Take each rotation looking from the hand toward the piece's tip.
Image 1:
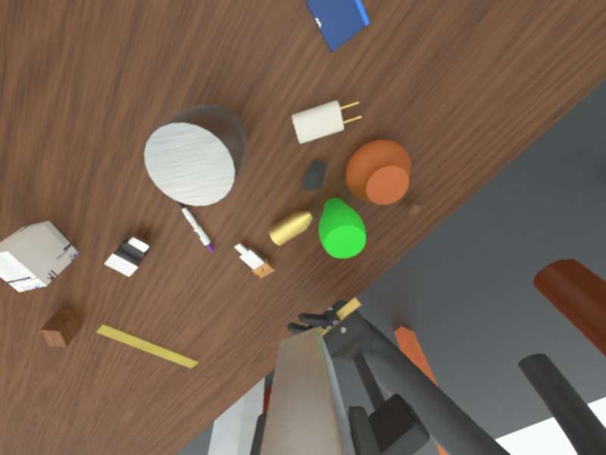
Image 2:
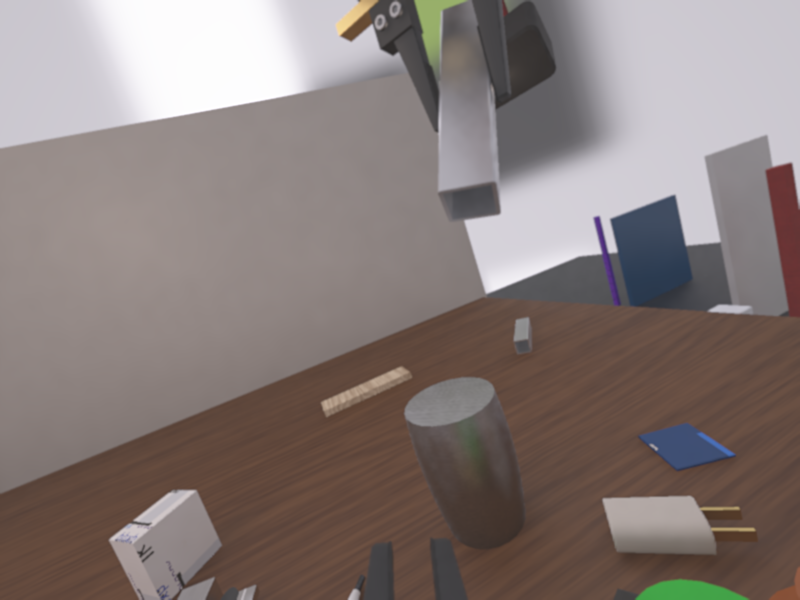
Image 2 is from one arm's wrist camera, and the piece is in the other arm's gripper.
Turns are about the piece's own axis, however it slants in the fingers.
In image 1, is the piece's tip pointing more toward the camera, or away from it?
away

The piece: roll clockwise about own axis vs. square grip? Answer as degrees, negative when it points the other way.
-18

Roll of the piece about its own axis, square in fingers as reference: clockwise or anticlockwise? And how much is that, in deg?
anticlockwise, 18°
